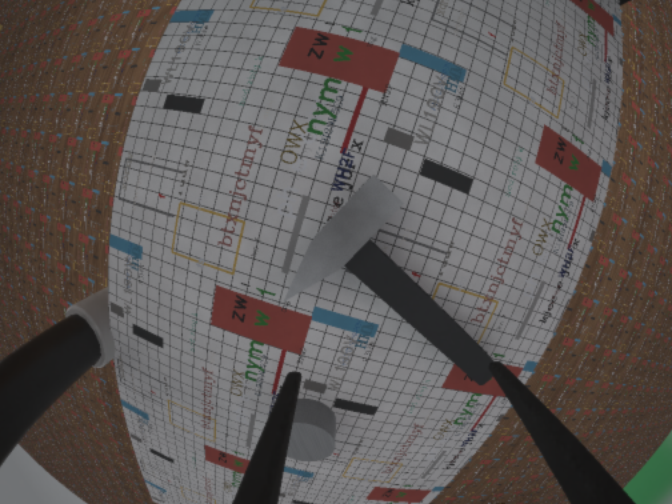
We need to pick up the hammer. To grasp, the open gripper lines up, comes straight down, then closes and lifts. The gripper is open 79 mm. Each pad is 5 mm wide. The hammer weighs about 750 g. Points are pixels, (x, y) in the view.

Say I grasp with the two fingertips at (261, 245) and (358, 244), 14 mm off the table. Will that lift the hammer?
No.
